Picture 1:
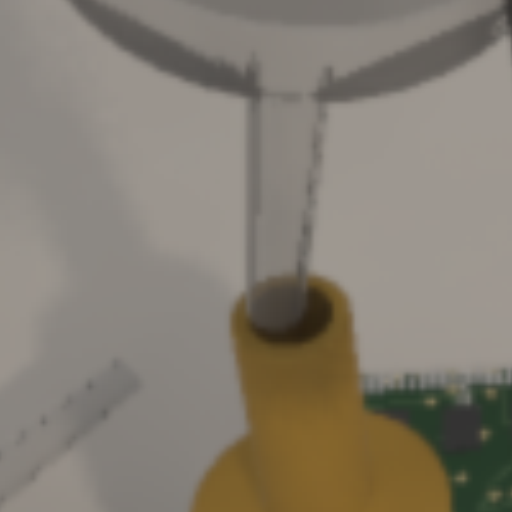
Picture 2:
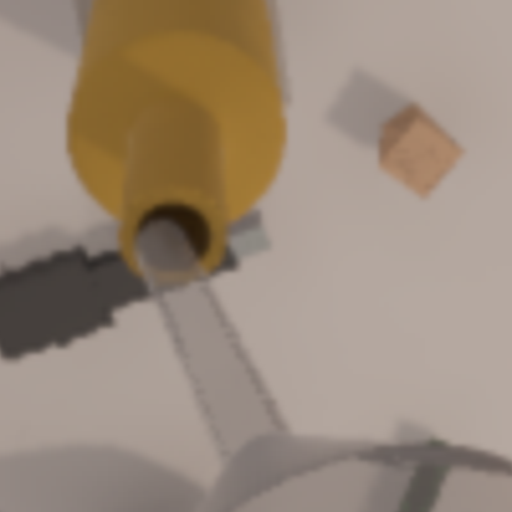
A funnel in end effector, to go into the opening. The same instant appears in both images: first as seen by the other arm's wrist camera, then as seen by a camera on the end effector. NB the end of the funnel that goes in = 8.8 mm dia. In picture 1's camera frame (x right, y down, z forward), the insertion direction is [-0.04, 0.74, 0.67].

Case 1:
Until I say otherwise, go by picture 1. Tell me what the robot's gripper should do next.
Swing the funnel's back end 6° left and 14° farther from the camera, pivoting on its leading end. Move the funnel 1.7 mm right and 1.0 mm closer to the camera. Then slide it straight in.
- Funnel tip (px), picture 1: x=275, y=305
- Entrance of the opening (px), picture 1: x=290, y=314
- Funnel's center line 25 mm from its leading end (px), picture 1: x=281, y=197
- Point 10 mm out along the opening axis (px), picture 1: x=281, y=258
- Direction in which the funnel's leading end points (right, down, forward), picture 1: [-0.21, 0.57, 0.80]
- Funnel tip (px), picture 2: x=159, y=243
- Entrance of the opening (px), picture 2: x=173, y=237
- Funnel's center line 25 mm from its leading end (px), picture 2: x=206, y=343
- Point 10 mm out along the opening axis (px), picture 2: x=172, y=268
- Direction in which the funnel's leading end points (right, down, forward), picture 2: [-0.29, -0.43, 0.85]
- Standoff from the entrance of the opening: 1.1 mm
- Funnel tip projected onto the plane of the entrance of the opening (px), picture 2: x=159, y=240
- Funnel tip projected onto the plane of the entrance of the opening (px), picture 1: x=276, y=311
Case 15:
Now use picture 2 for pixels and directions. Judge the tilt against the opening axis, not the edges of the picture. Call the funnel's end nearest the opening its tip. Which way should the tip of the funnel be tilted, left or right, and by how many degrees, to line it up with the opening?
Right, 15 degrees
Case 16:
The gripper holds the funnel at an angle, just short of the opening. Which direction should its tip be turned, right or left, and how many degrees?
Right, 15 degrees
